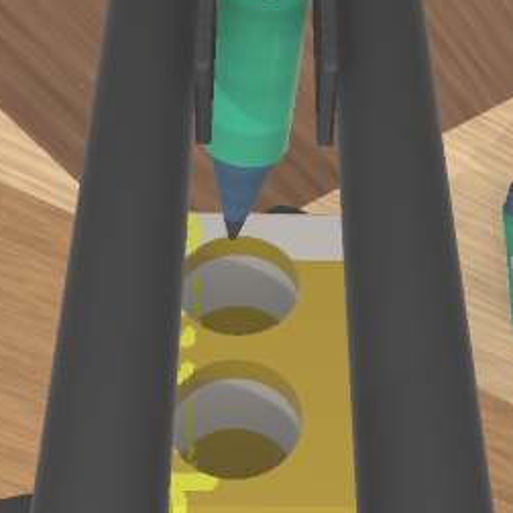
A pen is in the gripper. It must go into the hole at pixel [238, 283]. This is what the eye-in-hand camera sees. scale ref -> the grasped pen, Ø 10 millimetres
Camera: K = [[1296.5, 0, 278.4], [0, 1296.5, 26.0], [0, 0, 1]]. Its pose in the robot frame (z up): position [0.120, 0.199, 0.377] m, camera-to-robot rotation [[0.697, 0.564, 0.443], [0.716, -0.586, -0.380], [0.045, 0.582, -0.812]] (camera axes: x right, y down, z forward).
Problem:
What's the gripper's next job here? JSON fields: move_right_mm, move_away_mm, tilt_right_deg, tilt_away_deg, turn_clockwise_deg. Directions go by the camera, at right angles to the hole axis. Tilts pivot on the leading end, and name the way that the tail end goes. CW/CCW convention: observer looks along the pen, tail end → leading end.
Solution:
{"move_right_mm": 0.8, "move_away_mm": 10.3, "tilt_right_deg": -5, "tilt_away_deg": -10, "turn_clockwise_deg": 0}
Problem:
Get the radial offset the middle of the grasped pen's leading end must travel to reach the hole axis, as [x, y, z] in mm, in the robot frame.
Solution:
[0.1, 1.4, -10.2]
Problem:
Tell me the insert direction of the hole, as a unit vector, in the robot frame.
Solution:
[0.70, -0.71, -0.09]
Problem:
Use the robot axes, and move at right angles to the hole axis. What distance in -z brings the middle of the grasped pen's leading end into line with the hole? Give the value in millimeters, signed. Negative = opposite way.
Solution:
10
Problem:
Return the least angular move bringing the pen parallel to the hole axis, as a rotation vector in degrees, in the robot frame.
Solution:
[7, 7, 6]
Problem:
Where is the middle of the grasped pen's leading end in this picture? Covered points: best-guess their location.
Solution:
[232, 237]
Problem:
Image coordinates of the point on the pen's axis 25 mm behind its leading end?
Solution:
[254, 63]
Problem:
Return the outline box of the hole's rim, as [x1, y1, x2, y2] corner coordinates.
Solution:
[176, 236, 299, 335]
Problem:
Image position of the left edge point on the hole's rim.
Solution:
[176, 283]
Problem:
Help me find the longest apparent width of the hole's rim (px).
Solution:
124 px
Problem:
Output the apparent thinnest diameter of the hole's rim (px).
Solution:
99 px
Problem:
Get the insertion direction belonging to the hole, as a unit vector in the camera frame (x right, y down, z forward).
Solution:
[-0.03, 0.76, 0.65]
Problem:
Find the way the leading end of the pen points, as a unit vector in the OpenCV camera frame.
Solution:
[-0.12, 0.86, 0.50]
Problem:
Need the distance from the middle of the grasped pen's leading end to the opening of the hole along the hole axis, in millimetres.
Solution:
22 mm
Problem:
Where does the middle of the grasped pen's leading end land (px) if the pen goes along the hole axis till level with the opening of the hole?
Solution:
[231, 346]
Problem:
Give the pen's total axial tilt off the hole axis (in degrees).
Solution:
12°
